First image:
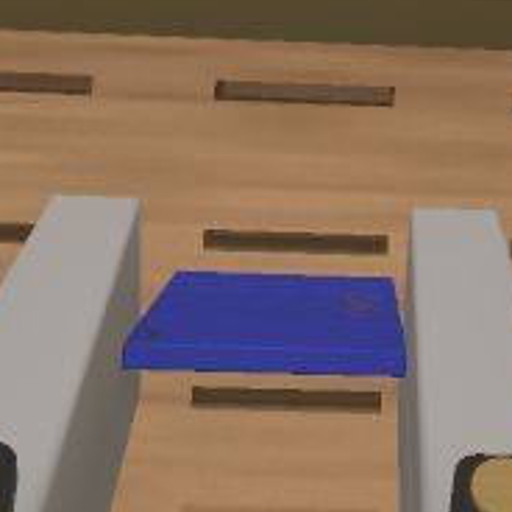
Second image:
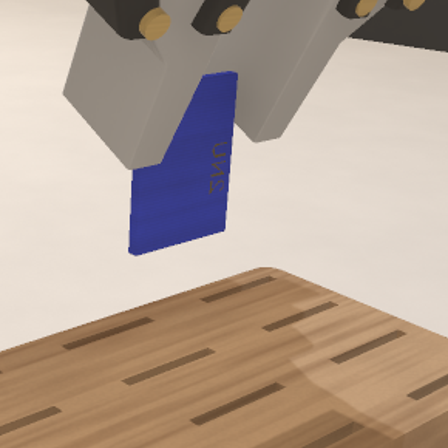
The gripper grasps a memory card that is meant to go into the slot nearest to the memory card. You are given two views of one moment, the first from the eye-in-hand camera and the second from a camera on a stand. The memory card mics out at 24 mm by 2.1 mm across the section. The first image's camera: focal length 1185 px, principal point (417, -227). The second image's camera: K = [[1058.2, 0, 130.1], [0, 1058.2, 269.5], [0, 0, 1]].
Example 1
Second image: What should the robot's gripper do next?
It's lined up and straight, so guide it straight in.
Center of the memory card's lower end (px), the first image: (284, 284)
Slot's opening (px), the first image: (295, 242)
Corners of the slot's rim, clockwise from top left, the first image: (204, 229), (388, 235), (387, 256), (202, 250)
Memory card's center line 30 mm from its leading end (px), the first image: (266, 354)
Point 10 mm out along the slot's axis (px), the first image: (292, 256)
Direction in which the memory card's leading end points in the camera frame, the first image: [-0.06, 0.22, 0.97]
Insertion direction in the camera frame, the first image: [-0.06, 0.22, 0.97]
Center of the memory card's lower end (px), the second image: (178, 242)
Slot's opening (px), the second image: (170, 365)
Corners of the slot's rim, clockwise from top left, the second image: (120, 380), (208, 347), (217, 352), (129, 385)
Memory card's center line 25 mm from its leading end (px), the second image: (186, 115)
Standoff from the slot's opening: 2.7 cm
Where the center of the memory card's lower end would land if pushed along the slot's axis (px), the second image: (170, 365)
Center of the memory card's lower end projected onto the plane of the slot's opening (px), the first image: (295, 243)
